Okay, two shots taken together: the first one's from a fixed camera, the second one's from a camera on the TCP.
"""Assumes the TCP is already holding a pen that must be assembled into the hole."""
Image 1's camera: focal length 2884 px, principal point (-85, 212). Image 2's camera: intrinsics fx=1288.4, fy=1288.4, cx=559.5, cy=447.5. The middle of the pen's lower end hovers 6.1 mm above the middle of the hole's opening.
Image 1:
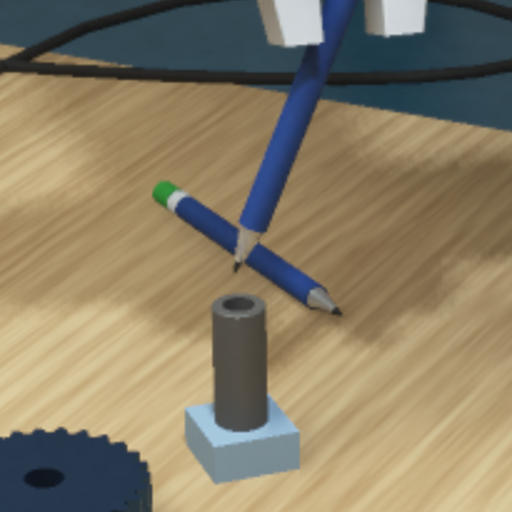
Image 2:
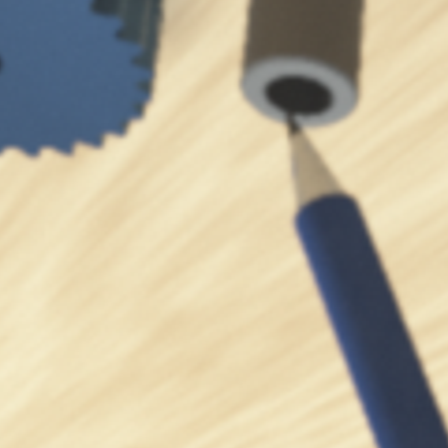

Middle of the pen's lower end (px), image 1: (234, 272)
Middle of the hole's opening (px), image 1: (238, 304)
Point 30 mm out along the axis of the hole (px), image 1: (235, 188)
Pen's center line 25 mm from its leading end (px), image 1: (271, 179)
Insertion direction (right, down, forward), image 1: [0.07, 0.91, 0.40]
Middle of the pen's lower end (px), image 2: (288, 115)
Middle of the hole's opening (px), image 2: (299, 96)
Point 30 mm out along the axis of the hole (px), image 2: (278, 344)
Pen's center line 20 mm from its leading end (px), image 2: (349, 275)
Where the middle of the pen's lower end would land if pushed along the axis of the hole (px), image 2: (293, 67)
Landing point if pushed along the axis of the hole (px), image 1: (235, 295)
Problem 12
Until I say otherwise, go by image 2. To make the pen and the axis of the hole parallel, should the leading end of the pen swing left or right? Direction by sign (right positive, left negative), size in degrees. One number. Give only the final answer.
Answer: 21.2
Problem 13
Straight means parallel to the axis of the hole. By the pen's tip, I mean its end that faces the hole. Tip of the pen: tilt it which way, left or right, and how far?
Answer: 21.2° to the right
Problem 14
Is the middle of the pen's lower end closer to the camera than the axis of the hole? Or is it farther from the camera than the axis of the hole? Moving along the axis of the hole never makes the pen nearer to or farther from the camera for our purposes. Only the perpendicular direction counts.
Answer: Closer
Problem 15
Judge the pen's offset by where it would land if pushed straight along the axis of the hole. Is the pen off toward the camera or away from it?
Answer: toward
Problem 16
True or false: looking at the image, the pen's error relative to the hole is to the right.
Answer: False
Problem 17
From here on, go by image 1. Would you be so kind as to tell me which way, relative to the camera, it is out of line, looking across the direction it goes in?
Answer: Away from the camera
